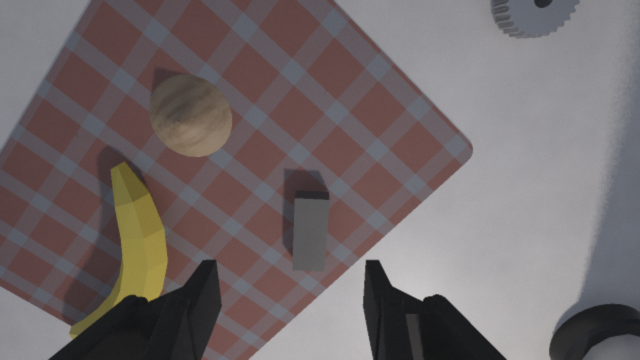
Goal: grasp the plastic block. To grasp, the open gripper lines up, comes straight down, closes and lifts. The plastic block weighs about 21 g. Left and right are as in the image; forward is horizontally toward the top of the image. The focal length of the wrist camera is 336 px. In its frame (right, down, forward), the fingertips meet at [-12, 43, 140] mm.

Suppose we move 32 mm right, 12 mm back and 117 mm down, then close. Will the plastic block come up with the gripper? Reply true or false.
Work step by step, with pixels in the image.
Open fingertips: [305, 197] and [384, 197]
Their height above the table: 6 mm
Way in: a finger hits the plastic block at [297, 216].
Answer: false
